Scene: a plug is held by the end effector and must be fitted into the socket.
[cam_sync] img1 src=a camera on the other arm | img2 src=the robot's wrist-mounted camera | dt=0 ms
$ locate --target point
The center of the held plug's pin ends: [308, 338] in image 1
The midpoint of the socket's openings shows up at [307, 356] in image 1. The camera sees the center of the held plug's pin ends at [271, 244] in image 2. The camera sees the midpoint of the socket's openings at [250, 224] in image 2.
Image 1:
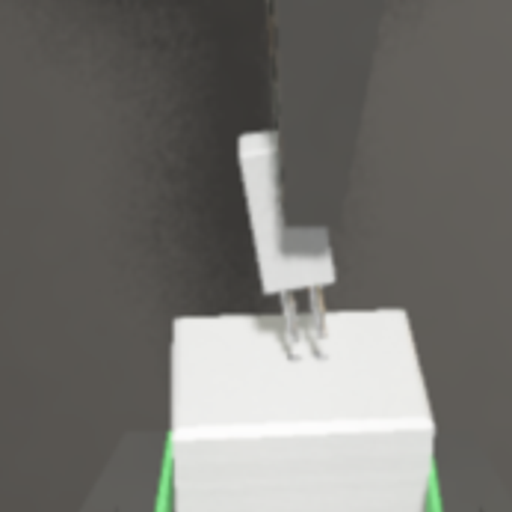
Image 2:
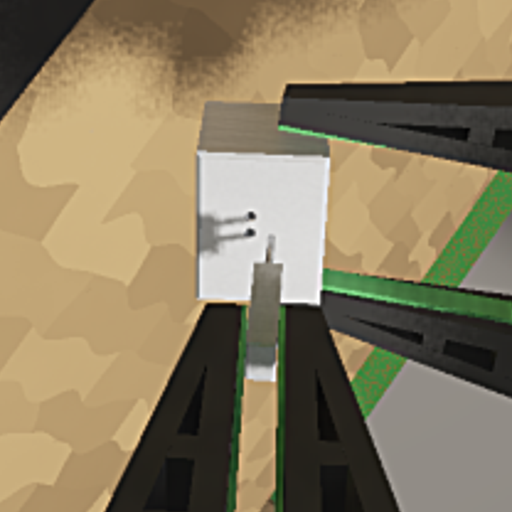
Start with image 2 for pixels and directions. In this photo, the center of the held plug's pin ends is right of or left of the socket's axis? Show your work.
Tip at [271, 244], socket at [250, 224]
Gap along the axis ≈ 4.3 mm
Pushed straight in, it lands at [271, 227]
Its miss has a component of 21.7 px right
Scale that way ≈ 7.53 px/mm
Offset = 21.7 / 7.53 = 2.9 mm
Final answer: Right

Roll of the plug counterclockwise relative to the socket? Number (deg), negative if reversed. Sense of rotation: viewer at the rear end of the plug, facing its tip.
0

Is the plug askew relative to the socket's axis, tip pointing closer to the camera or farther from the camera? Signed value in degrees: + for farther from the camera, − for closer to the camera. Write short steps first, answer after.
If it were straight, the plug would be seen about 33° from end-on
It's seen about 41° from end-on
Its rear end leans 41 - 33 = 8° farther from the camera, so its tip points closer to the camera
Final answer: -8
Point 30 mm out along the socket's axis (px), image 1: [312, 65]
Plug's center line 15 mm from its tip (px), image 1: [284, 195]
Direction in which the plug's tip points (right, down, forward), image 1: [0.14, 0.86, 0.49]
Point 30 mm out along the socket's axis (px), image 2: [239, 372]
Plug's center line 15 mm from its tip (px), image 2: [263, 328]
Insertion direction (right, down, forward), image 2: [0.03, -0.44, 0.90]
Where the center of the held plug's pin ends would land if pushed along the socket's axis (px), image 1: [308, 375]
